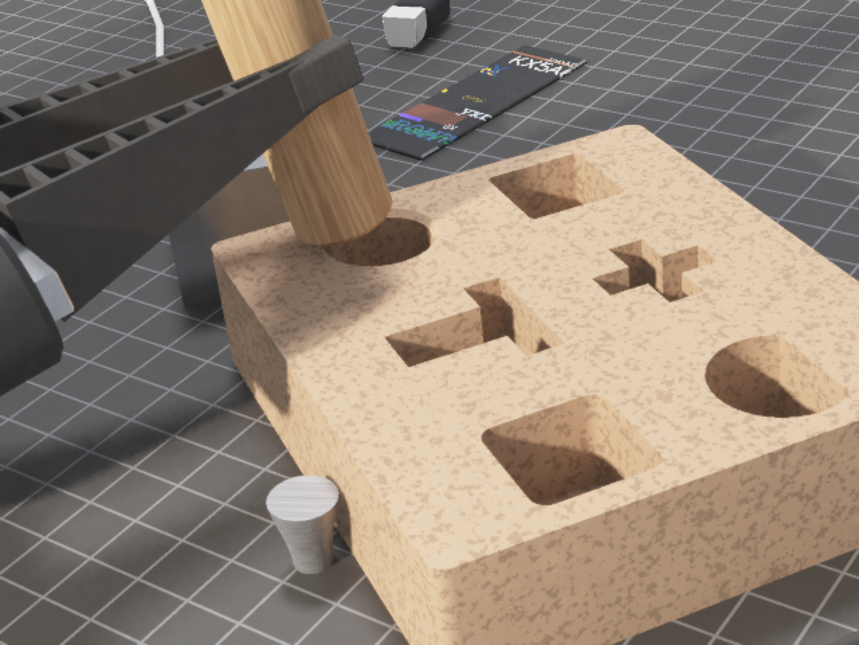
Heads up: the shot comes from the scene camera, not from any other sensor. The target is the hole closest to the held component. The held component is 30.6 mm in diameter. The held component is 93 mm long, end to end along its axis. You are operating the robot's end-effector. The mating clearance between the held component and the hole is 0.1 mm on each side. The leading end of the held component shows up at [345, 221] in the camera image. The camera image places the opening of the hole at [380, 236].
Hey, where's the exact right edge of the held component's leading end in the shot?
[388, 207]
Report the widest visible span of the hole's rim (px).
103 px
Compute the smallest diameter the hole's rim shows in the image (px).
50 px
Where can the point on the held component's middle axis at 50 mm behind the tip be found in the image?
[288, 72]
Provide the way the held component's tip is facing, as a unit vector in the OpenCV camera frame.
[0.30, 0.81, 0.51]
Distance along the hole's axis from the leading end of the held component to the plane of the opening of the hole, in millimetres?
4.1 mm
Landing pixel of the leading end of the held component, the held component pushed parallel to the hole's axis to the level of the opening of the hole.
[347, 233]
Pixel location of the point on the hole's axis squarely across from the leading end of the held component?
[379, 224]
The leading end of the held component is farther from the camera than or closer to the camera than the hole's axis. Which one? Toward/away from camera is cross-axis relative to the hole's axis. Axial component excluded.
farther
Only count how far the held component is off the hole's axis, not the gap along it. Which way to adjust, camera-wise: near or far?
Near.
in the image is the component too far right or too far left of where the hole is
too far left
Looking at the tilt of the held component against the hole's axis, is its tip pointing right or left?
right
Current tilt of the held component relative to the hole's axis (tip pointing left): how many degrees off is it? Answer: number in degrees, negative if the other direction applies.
-12
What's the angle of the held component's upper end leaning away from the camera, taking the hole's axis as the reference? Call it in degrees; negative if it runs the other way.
1
